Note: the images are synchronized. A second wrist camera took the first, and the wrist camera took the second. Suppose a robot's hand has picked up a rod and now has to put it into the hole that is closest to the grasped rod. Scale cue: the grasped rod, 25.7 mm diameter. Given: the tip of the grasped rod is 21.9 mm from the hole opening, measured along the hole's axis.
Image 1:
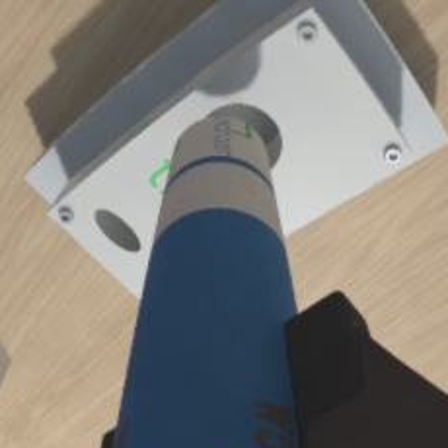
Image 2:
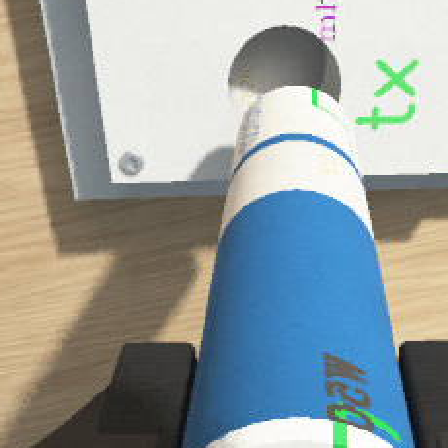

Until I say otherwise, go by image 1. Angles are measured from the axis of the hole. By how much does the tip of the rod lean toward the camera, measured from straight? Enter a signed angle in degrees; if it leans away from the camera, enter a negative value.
-5°

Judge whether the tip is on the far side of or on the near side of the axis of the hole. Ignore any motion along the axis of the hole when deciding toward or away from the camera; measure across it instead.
near side

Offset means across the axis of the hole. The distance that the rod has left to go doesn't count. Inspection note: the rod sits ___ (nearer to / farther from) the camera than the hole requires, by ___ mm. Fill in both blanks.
Nearer to, 4 mm
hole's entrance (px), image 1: (238, 143)
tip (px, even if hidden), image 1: (219, 159)
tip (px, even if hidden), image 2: (295, 145)
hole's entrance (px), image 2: (284, 88)
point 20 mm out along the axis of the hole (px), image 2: (294, 114)
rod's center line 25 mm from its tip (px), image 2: (296, 189)
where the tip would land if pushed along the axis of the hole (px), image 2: (285, 114)
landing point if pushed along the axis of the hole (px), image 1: (226, 129)
